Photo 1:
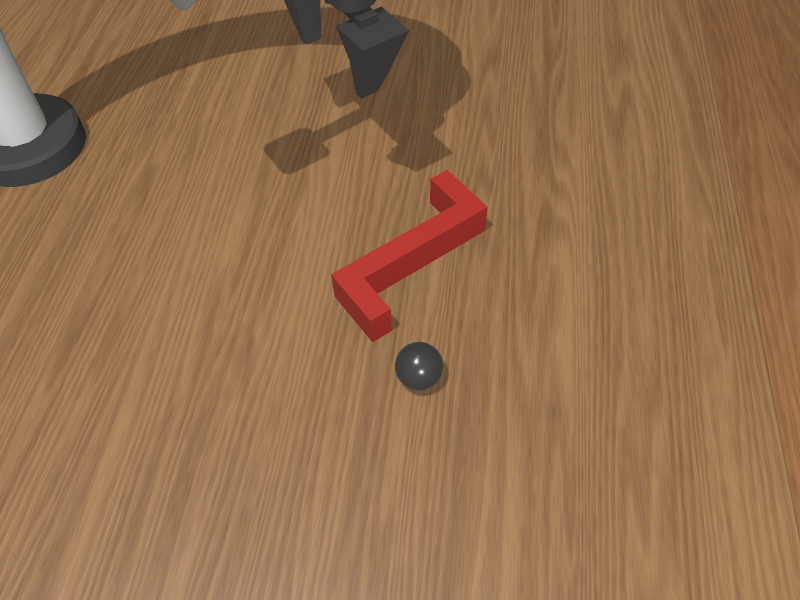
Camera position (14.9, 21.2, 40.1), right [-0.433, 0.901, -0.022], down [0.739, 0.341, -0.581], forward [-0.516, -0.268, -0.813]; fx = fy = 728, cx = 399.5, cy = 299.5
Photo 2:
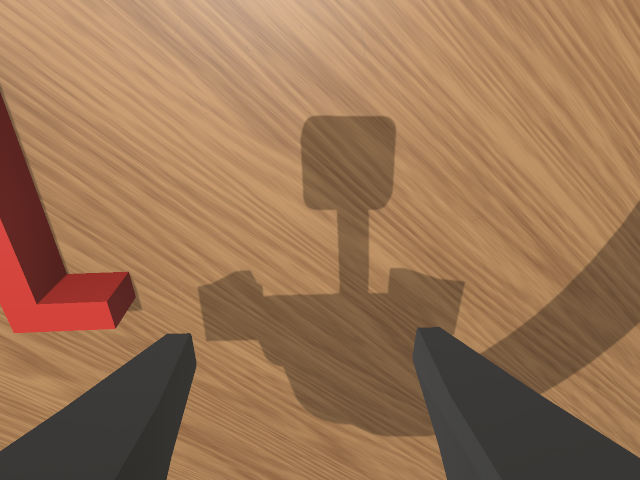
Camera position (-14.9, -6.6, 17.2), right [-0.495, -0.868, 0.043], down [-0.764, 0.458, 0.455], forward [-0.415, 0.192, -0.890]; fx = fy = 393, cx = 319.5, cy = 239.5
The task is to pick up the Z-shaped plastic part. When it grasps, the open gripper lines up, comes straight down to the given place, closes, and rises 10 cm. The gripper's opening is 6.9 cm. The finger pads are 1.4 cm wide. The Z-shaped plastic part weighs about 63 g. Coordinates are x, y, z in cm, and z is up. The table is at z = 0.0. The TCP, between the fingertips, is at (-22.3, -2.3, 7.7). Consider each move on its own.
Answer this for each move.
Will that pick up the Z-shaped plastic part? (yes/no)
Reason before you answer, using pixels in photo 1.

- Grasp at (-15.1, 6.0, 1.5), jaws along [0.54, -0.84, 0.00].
Open fingertips: (353, 235) and (451, 224)
Their height above the table: 1.5 cm
Way in: a finger hits the Z-shaped plastic part at (450, 209).
Answer: no

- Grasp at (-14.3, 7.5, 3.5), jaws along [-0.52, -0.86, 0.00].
Open fingertips: (388, 194) and (446, 258)
Their height above the table: 3.5 cm
Way in: clear.
Between the pads: nothing. They close 1.0 cm short of it.
Answer: no

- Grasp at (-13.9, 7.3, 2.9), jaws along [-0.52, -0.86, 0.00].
Open fingertips: (383, 203) and (441, 267)
Their height above the table: 2.9 cm
Way in: clear.
Between the pads: nothing. They close 0.3 cm short of it.
Answer: no
